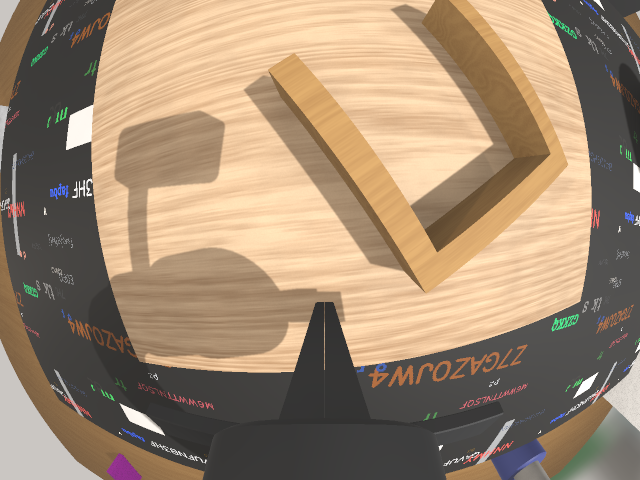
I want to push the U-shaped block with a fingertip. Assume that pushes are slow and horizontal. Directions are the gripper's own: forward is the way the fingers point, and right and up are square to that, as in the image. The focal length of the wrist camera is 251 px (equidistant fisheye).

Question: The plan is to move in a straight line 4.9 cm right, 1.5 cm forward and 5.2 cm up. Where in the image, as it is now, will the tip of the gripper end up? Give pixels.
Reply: [419, 201]

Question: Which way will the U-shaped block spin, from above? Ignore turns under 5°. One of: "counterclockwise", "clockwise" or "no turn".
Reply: no turn

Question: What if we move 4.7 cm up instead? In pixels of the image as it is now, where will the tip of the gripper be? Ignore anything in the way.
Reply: [324, 220]

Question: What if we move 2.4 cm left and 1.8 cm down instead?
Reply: [283, 326]

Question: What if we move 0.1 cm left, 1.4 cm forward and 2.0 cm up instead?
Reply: [322, 259]

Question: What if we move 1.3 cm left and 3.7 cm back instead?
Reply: [293, 360]

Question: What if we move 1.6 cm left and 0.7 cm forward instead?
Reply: [295, 295]
